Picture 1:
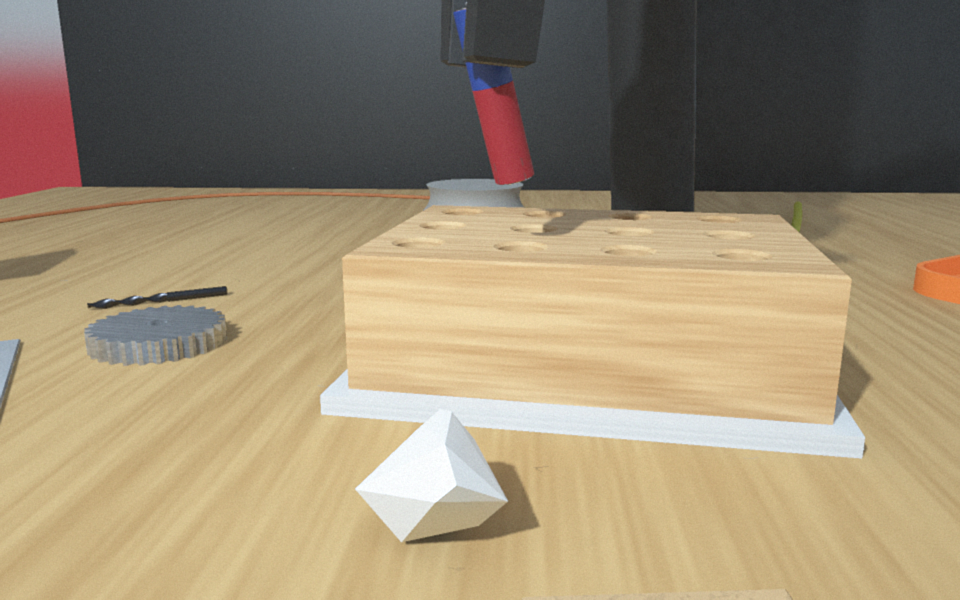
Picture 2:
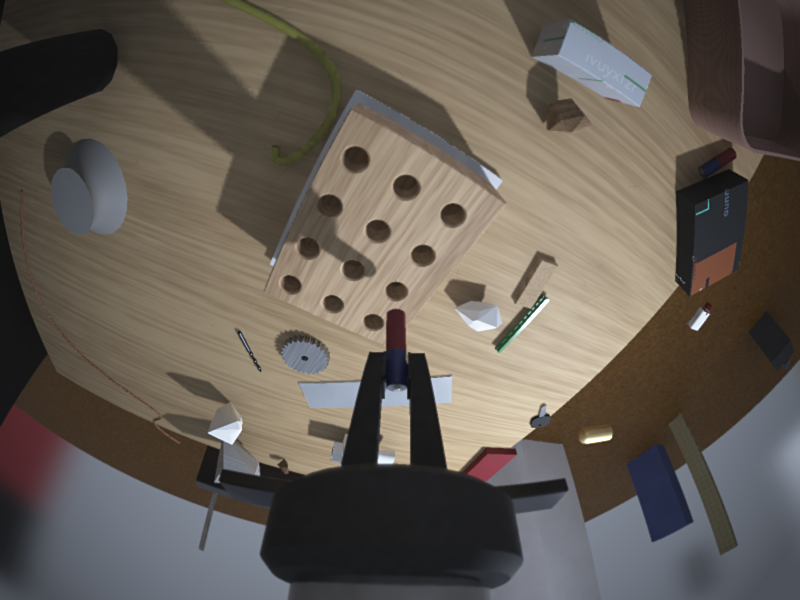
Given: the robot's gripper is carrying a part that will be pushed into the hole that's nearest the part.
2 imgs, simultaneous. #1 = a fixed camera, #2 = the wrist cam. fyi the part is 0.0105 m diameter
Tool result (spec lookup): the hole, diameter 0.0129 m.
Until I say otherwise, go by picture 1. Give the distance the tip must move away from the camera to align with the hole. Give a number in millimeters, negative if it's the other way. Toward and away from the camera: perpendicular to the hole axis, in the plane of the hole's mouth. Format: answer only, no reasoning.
0.8
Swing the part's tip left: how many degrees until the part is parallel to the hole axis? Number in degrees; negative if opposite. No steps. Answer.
14
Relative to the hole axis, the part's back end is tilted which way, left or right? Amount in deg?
14° left
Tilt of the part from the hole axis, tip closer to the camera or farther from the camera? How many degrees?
7° farther
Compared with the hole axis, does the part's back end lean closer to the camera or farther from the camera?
closer
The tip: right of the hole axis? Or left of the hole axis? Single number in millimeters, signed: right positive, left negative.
-1.8
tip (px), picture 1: (514,179)
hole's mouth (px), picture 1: (520,246)
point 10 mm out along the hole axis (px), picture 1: (521,209)
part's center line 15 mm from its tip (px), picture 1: (501,123)
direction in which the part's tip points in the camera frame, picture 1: [0.24, 0.90, 0.35]
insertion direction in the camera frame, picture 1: [0.00, 0.97, 0.26]
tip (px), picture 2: (395,313)
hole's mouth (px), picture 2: (395,291)
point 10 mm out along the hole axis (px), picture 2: (395,301)
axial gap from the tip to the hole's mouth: 18.1 mm
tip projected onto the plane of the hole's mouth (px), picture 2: (396,294)
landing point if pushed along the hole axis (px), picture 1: (514,246)
